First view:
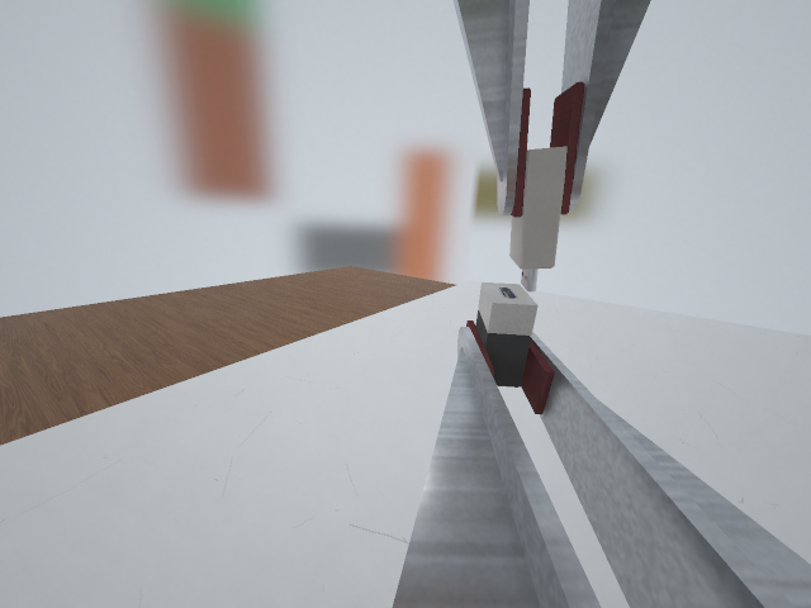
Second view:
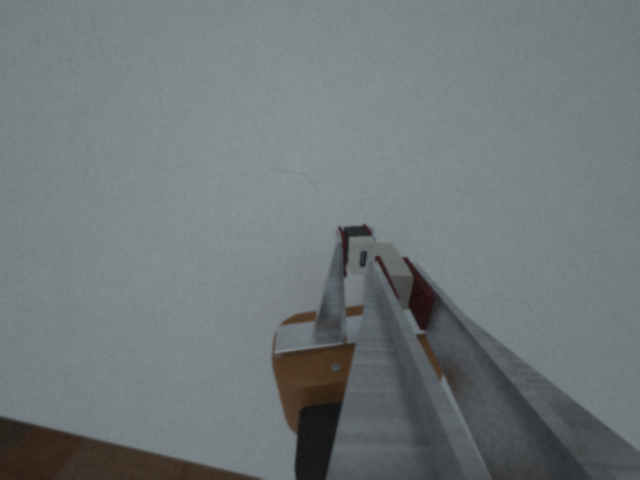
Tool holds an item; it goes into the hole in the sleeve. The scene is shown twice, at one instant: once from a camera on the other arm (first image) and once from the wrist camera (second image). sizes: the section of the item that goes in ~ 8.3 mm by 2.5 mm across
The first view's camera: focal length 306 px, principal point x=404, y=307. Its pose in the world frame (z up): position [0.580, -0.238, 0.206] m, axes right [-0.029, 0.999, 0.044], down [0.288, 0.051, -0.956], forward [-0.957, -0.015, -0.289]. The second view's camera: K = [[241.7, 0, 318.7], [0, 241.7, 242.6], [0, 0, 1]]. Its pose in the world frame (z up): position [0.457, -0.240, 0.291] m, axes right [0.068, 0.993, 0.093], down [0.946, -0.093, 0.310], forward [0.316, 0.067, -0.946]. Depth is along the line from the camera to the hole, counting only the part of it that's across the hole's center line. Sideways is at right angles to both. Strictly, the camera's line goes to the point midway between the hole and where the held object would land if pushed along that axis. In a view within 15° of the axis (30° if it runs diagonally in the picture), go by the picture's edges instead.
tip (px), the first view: x=528, y=287
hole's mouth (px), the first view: x=507, y=292
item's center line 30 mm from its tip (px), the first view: x=538, y=167
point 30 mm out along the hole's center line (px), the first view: x=528, y=166
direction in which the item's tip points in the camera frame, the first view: [0.07, 0.92, 0.38]
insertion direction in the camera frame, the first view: [-0.03, 0.92, 0.38]
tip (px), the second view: x=378, y=249
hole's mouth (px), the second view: x=363, y=259
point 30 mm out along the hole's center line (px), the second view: x=384, y=297
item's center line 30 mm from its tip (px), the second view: x=395, y=286
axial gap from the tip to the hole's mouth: 0 mm
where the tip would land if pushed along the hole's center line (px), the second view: x=378, y=249
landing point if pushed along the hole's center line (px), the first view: x=527, y=288
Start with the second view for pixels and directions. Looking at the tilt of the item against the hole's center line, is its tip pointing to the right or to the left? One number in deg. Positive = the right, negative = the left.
+5.4
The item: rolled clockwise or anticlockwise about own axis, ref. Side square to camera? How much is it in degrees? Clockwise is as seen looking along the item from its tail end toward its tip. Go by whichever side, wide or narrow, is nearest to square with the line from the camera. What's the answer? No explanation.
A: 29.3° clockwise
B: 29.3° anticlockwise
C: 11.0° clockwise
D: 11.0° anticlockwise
A
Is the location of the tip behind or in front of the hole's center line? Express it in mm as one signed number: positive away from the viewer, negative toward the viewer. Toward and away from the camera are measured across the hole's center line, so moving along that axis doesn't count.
0
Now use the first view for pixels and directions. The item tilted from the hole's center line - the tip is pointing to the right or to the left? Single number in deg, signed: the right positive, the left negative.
+5.8
